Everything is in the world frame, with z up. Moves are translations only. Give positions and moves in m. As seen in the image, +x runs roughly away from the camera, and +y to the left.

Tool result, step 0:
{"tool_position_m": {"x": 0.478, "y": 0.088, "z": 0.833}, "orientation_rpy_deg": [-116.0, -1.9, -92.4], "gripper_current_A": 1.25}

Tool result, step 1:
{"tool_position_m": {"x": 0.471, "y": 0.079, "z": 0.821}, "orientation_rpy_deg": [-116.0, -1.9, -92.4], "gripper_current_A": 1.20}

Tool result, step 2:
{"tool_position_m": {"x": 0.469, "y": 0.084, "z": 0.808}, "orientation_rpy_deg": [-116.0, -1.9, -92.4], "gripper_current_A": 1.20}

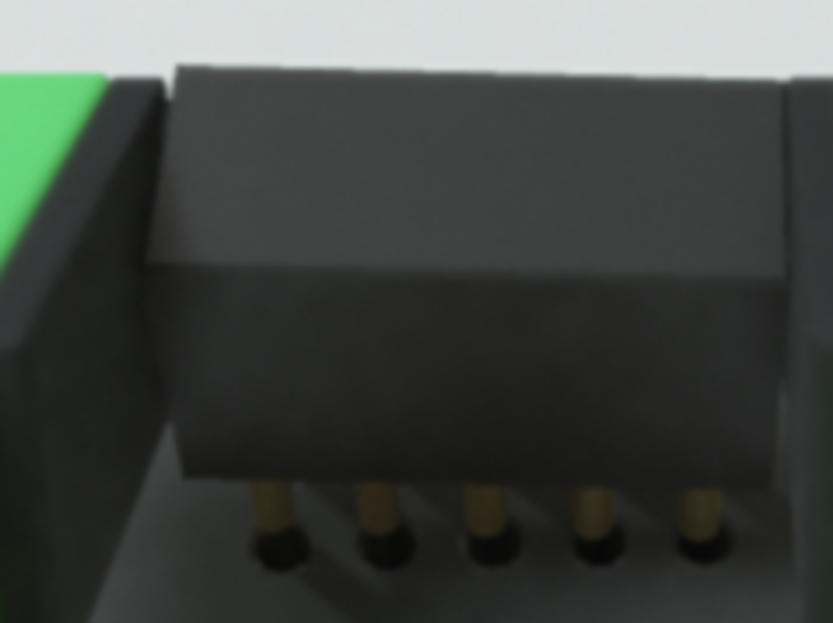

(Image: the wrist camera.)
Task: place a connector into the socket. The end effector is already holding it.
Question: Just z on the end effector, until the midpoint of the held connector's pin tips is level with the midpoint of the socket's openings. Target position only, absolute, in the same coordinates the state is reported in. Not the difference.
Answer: {"x": 0.469, "y": 0.084, "z": 0.806}

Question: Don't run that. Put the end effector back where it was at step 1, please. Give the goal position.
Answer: {"x": 0.471, "y": 0.079, "z": 0.821}

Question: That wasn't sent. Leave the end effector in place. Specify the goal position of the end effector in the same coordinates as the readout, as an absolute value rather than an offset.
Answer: {"x": 0.469, "y": 0.084, "z": 0.808}
